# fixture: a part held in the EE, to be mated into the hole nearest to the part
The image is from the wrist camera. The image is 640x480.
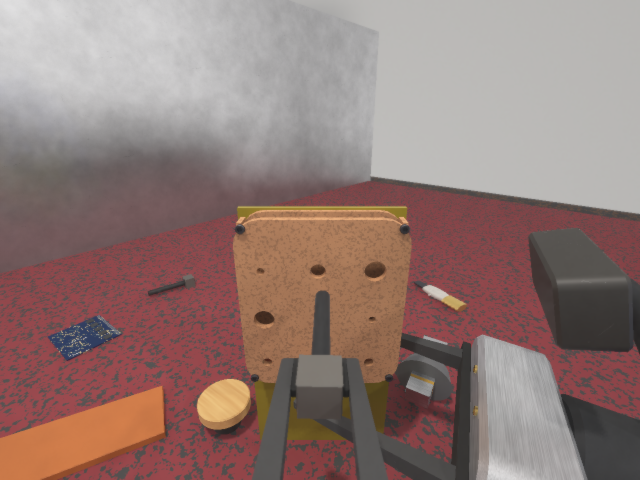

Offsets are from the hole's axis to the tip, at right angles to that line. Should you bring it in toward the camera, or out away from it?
In toward the camera
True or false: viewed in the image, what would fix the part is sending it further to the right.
False
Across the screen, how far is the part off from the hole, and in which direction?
2.7 mm to the right
